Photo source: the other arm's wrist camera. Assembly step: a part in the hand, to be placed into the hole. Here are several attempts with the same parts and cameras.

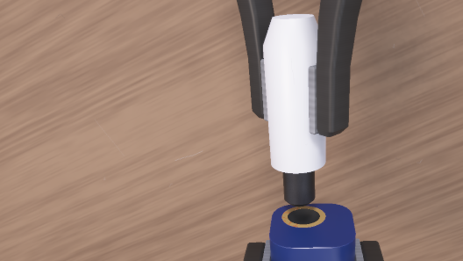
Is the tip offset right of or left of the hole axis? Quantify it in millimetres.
left, 1.2 mm

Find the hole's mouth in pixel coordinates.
[303, 216]

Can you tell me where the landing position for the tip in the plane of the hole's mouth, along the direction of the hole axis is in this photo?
[300, 212]

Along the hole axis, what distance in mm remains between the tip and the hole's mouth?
4.2 mm

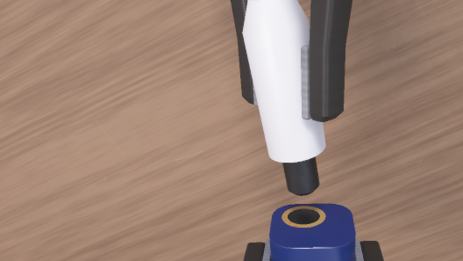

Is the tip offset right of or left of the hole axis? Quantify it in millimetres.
right, 0.4 mm

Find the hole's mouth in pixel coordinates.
[303, 216]

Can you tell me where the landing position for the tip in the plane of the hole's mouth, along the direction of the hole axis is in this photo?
[304, 218]

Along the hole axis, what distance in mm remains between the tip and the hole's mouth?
10.4 mm

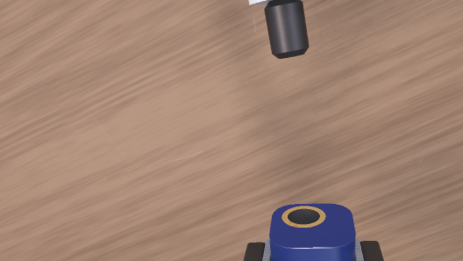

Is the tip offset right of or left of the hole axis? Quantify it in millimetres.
left, 2.1 mm

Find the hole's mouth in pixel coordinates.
[303, 216]

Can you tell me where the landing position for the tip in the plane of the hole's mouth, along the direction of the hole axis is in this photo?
[297, 219]

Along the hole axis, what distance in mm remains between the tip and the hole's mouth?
50.4 mm

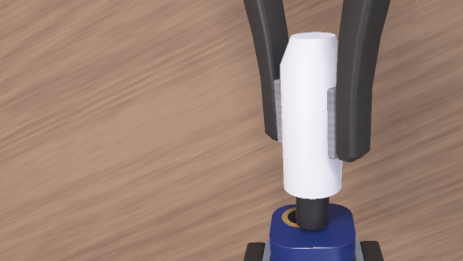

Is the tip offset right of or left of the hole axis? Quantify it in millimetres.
right, 2.7 mm

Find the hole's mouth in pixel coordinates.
[303, 216]

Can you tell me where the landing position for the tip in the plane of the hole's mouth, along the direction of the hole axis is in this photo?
[312, 227]

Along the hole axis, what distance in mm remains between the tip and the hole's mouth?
0.6 mm

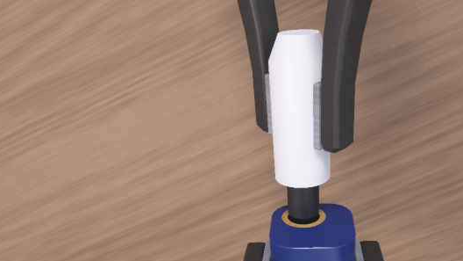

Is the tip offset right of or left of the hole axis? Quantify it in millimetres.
0.0 mm

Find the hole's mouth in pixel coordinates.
[303, 216]

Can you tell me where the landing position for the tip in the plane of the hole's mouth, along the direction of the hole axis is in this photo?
[303, 216]

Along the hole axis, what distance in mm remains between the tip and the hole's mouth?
0.5 mm

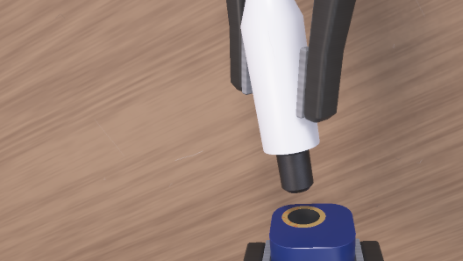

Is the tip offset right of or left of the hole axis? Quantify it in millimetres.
left, 1.5 mm

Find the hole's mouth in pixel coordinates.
[303, 216]

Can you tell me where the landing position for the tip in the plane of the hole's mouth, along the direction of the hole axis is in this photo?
[299, 218]

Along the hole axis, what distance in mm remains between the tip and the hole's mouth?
10.7 mm

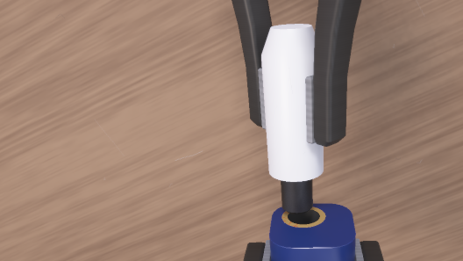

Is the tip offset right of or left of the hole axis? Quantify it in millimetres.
left, 2.0 mm

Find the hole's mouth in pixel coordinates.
[303, 216]

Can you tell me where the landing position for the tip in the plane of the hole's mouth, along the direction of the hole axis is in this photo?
[297, 214]

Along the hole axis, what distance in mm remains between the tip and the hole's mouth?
1.9 mm

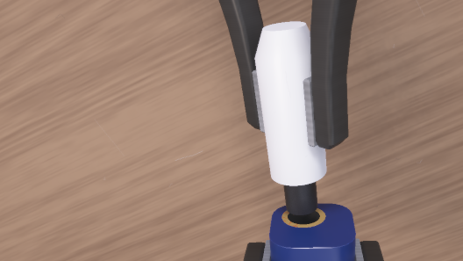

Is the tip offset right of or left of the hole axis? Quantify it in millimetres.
left, 0.4 mm

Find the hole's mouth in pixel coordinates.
[303, 216]

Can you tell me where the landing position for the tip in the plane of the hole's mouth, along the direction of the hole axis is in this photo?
[302, 218]

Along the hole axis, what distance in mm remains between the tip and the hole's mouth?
2.9 mm
